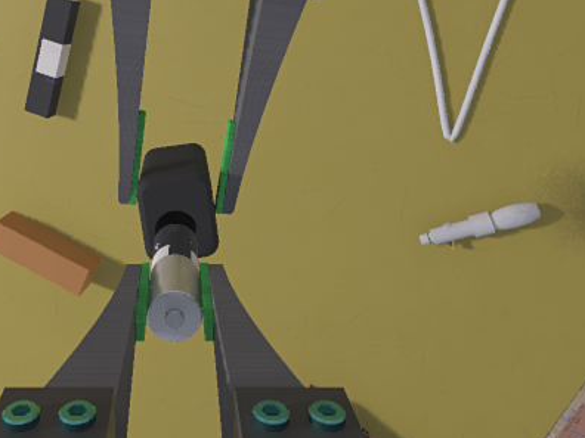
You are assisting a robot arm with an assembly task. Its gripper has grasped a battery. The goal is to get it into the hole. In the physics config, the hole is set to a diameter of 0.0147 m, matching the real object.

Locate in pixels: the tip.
(175, 243)
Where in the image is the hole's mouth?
(175, 230)
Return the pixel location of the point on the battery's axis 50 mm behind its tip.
(174, 317)
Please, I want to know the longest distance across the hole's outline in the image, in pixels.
43 px
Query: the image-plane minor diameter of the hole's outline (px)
40 px
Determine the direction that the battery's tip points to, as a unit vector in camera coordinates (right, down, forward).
[0.00, -0.19, 0.98]
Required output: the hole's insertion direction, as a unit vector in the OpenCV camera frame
[0.00, -0.19, 0.98]
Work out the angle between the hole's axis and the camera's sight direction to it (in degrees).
20.5 degrees
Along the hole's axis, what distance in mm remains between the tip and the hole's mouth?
6.5 mm
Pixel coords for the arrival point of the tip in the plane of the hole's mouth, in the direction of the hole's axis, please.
(175, 236)
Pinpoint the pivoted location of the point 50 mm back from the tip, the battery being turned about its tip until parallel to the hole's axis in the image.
(174, 317)
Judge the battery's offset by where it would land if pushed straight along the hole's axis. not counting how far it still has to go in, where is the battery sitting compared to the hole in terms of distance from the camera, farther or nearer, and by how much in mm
farther, 2.1 mm
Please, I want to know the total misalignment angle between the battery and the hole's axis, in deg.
0.0 degrees
